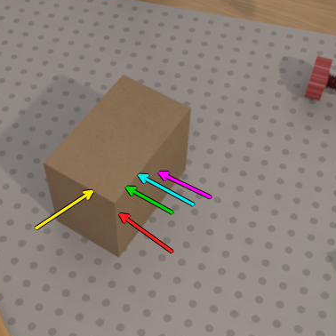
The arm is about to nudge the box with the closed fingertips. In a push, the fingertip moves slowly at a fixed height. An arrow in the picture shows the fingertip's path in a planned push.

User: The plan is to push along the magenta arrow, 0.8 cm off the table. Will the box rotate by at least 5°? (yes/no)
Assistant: yes
